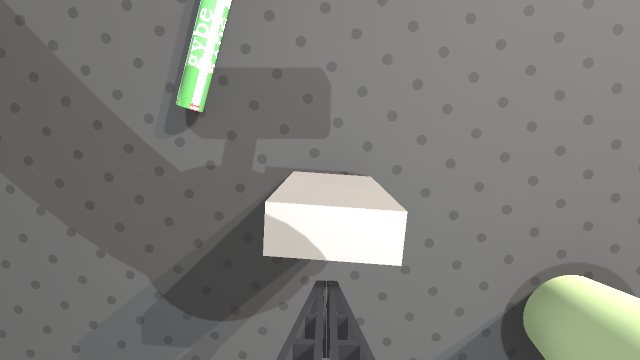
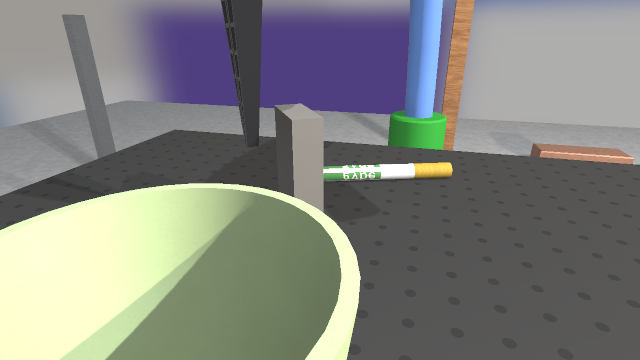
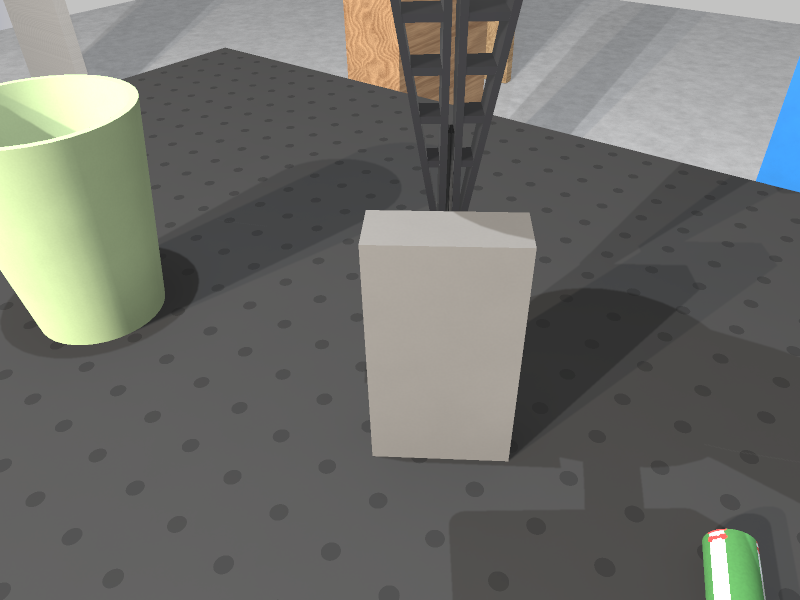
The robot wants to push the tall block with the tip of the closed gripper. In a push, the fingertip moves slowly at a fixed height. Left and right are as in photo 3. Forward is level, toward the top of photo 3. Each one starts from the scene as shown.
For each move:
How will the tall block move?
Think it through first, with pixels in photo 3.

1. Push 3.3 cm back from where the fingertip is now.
Center of mass: (443, 346)
Path: (447, 232) to (453, 286)
The push is 7.4 cm up, and the edge of the base is 1.0 cm past the center of mass.
Tipping takes table friction over about 0.1, and most tables have more.
Answer: It starts to tip over.

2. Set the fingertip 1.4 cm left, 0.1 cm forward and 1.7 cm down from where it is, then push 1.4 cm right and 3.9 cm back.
Center of mass: (443, 346)
Path: (408, 270) to (451, 336)
The push is 5.7 cm up, and the edge of the base is 1.2 cm past the center of mass.
Tipping takes table friction over about 0.2, and most tables have more.
Answer: It starts to tip over.
